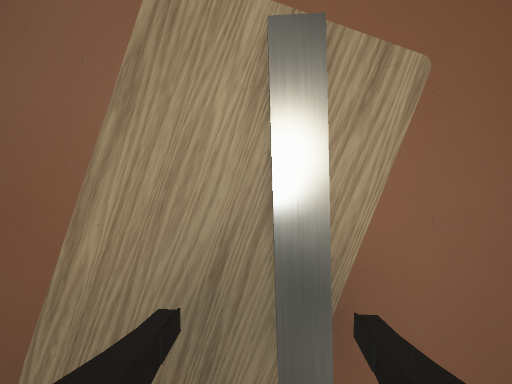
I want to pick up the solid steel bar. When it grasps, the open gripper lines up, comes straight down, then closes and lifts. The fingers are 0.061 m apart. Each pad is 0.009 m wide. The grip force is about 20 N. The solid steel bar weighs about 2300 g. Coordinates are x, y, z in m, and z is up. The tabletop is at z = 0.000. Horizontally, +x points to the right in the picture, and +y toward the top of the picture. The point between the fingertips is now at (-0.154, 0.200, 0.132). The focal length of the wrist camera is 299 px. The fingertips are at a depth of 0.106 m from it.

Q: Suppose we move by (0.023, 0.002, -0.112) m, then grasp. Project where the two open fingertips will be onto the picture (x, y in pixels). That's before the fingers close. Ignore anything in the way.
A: (257, 242) and (341, 244)

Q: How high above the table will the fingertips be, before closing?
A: 0.019 m

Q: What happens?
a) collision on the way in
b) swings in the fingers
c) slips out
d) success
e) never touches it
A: b

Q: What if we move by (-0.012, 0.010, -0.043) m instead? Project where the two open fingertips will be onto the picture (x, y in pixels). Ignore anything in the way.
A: (180, 257) and (303, 259)
